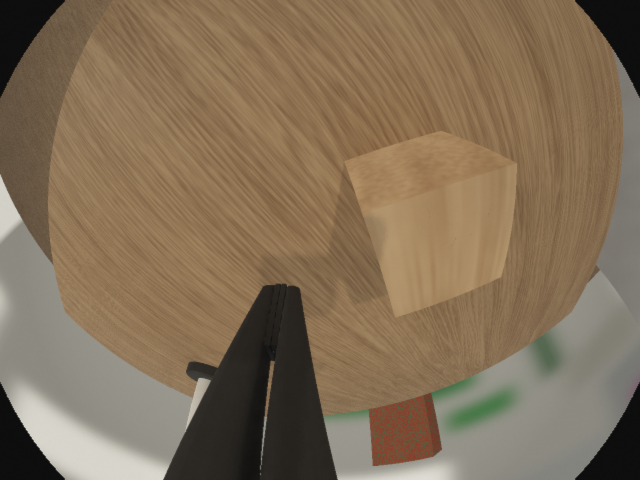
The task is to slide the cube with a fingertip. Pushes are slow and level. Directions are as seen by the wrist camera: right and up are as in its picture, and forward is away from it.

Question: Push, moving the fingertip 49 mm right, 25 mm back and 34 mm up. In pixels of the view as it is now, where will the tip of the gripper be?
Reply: (406, 216)

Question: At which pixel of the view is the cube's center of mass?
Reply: (426, 215)

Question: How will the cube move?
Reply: It slides, and turns clockwise by about 25° (seen from above).
